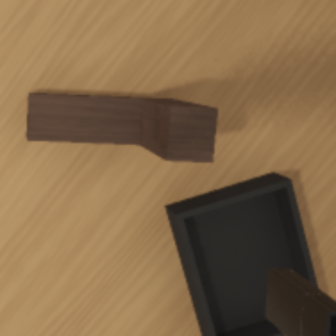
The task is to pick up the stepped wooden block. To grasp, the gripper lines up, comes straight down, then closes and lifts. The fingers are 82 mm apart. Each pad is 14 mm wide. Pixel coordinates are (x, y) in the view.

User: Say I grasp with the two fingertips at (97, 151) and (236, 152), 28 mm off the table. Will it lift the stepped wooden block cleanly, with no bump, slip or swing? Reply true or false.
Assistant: true
